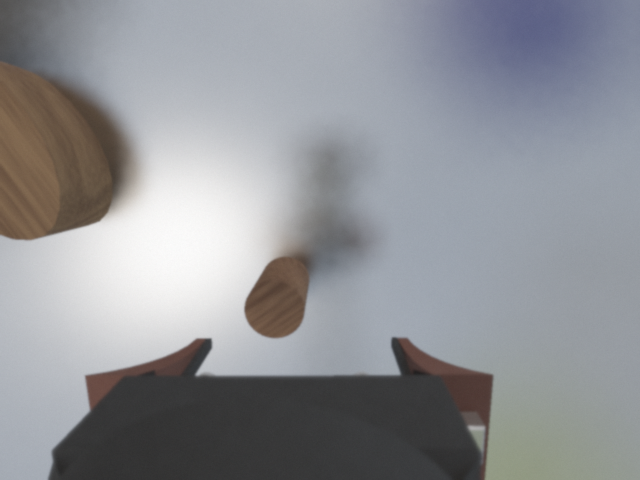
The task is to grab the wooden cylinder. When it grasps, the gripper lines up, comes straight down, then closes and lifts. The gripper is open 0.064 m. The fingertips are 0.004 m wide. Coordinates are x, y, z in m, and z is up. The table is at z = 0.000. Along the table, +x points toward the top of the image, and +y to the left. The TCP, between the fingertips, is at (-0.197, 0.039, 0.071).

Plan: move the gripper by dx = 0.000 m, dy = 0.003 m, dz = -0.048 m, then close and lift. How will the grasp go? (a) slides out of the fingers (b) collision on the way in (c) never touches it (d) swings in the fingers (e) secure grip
e
